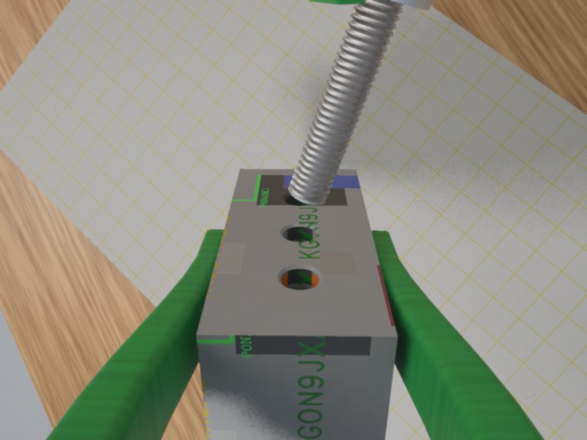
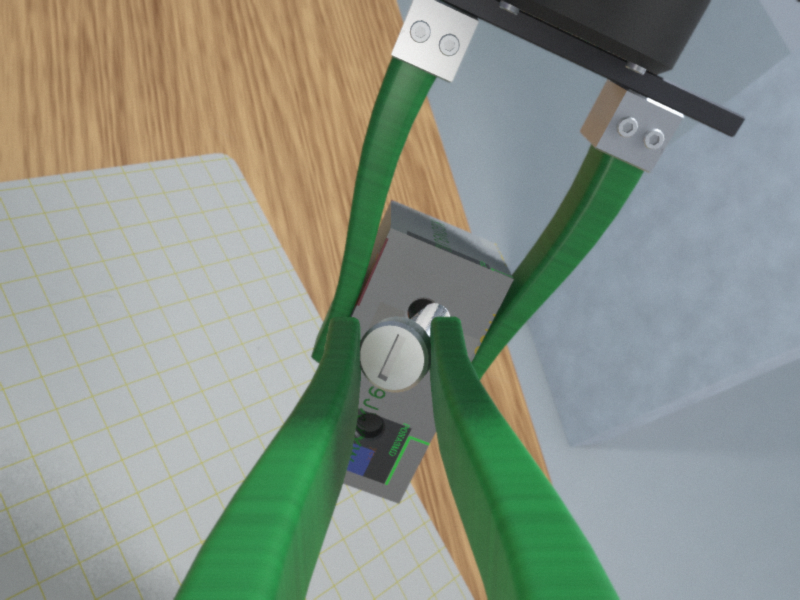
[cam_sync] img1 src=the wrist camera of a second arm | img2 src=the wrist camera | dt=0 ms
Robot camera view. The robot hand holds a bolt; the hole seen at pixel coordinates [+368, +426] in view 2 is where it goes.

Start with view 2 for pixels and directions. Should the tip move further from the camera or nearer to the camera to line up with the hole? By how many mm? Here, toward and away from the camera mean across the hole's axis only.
Further, 47.1 mm
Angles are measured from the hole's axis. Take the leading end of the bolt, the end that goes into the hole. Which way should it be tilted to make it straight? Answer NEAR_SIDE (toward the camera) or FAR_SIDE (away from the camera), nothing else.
NEAR_SIDE
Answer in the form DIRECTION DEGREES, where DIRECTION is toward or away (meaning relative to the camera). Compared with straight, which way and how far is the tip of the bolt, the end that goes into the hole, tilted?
away 10
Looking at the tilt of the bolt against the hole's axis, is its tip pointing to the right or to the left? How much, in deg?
Right, 15°
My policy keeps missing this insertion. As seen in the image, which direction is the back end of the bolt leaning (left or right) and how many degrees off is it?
Left, 15 degrees
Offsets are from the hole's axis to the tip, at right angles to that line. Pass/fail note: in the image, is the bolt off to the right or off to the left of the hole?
Off to the right
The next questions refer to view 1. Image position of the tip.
(306, 194)
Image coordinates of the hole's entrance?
(299, 198)
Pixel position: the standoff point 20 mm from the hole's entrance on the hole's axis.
(300, 134)
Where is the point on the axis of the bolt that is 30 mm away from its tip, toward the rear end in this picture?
(364, 44)
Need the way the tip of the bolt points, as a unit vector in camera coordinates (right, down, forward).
[-0.31, 0.81, 0.49]
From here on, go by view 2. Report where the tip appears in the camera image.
(435, 317)
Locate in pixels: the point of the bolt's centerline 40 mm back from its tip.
(396, 353)
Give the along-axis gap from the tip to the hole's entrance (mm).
25.2 mm
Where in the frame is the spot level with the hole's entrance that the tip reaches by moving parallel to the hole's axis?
(431, 286)
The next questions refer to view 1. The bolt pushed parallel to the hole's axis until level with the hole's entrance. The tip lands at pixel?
(305, 299)
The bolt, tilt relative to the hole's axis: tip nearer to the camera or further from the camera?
Further
